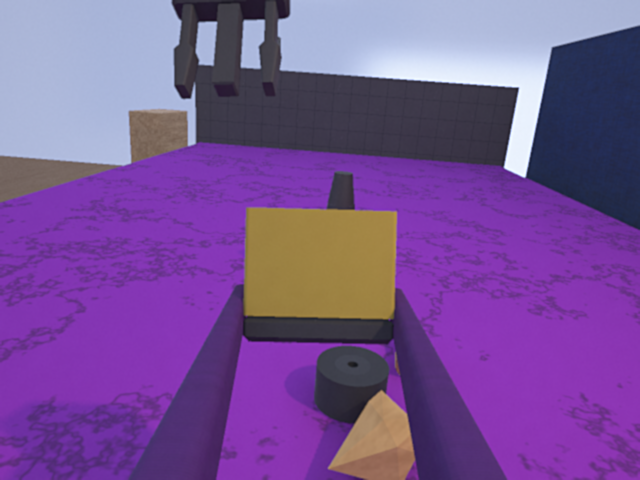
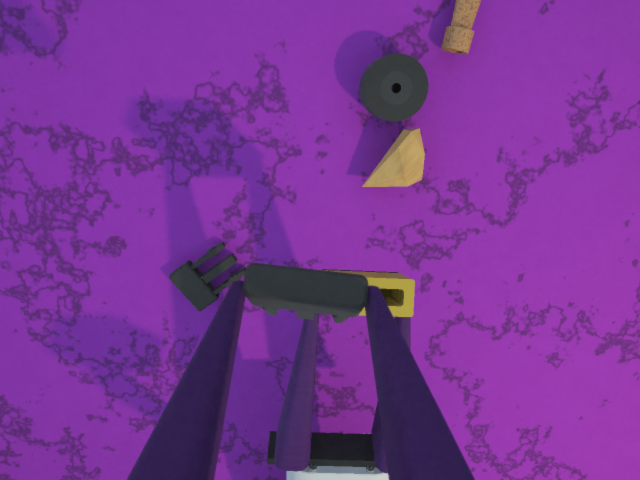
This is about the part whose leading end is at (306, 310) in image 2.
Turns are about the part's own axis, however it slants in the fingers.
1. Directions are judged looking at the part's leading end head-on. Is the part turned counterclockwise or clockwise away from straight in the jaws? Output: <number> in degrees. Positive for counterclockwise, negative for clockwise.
5

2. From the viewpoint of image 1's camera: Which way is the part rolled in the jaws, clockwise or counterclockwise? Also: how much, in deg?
Counterclockwise, 5 deg

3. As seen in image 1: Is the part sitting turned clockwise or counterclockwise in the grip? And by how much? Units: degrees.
Counterclockwise, 5 deg
